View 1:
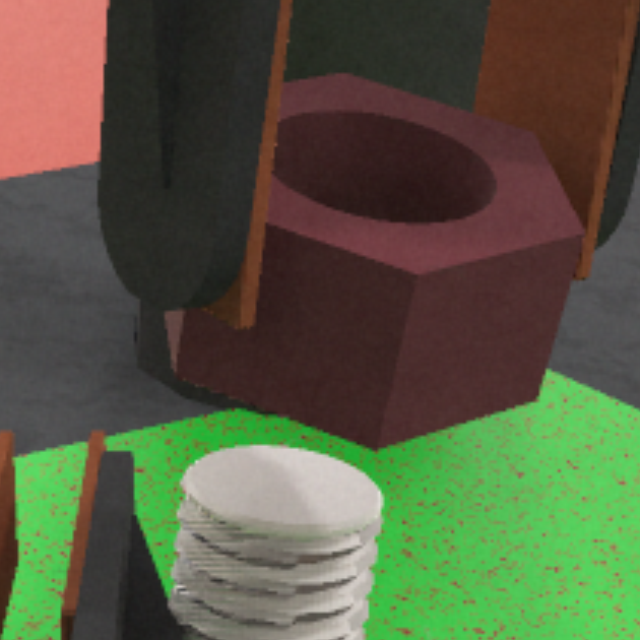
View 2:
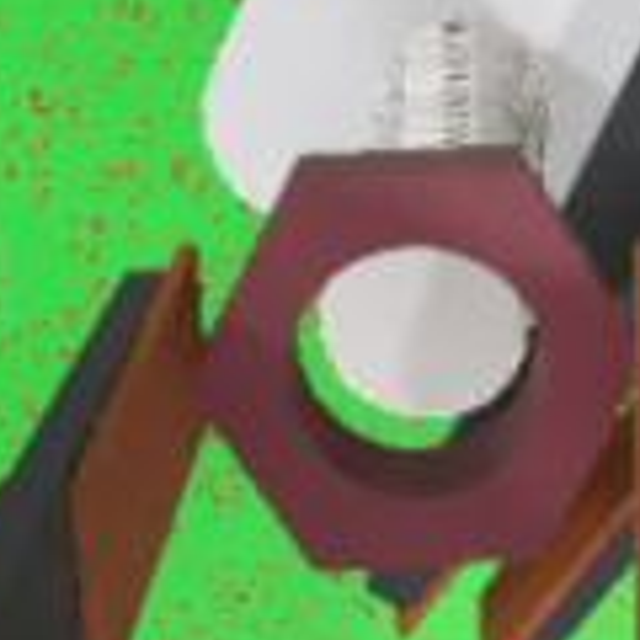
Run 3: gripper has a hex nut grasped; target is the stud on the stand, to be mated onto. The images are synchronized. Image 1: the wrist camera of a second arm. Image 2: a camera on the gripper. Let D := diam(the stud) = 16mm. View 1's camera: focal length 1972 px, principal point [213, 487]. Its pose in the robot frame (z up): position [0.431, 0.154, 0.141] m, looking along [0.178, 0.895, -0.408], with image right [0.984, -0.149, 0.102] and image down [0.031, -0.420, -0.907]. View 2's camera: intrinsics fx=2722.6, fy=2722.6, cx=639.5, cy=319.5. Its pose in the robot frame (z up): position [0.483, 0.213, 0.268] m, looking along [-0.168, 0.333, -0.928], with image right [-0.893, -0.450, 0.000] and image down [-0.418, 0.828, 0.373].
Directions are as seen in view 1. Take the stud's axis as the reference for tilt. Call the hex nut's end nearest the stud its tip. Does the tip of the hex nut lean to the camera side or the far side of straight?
It leans to the far side, by 11°.
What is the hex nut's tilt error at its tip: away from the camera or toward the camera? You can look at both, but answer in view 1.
The tip is off by 11° away from the camera.
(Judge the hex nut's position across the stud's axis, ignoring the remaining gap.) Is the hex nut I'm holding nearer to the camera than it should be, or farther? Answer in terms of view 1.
It's nearer than it should be.
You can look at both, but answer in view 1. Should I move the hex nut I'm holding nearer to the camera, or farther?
I should move it farther.
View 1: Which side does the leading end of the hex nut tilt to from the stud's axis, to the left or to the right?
left
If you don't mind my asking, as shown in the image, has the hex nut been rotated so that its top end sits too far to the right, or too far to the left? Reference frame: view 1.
Its top end sits 4° too far to the right.
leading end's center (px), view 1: [341, 335]
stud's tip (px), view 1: [284, 483]
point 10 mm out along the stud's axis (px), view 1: [299, 361]
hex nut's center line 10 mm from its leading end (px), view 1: [367, 211]
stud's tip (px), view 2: [423, 325]
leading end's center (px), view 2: [418, 332]
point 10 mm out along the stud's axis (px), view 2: [413, 377]
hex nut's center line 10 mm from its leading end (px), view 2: [417, 362]
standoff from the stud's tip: 14 mm
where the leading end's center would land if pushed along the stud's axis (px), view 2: [432, 260]
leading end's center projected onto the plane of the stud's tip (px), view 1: [316, 512]
